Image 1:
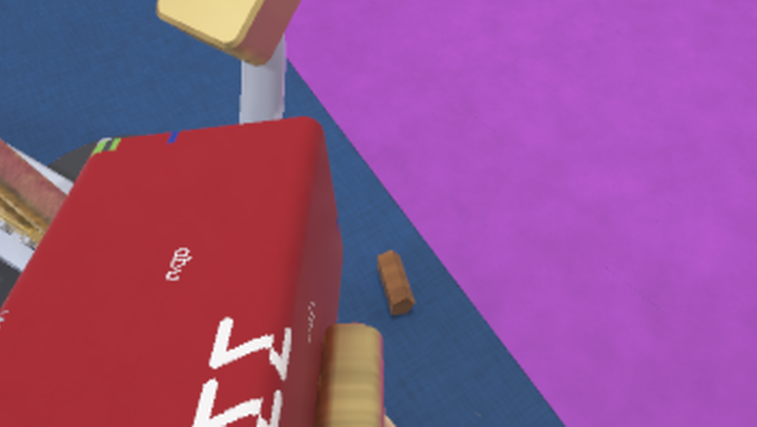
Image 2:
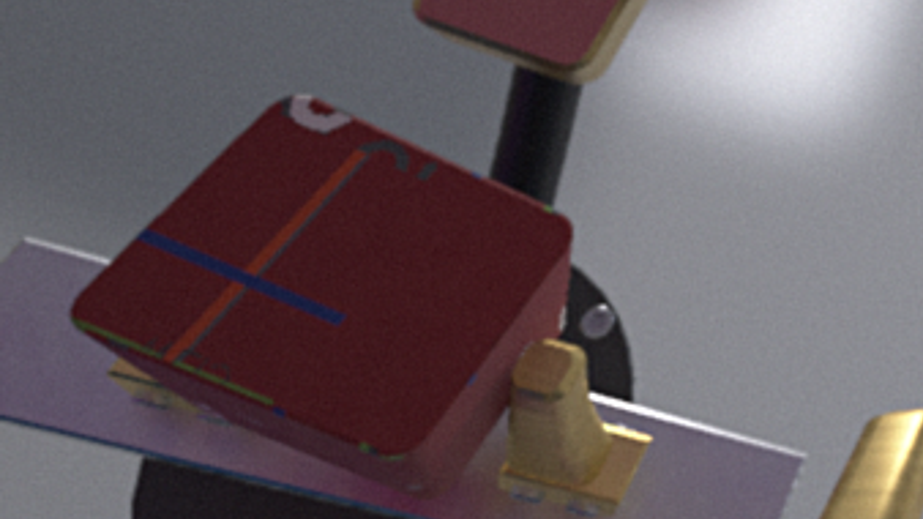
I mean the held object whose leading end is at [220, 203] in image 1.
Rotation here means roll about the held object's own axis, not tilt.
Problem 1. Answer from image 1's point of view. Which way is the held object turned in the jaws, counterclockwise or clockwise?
Counterclockwise

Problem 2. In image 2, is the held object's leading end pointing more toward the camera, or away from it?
Toward

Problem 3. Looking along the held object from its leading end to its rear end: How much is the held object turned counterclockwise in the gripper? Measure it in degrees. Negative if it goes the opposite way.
-7

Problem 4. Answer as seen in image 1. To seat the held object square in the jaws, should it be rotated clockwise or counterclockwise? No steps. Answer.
Clockwise
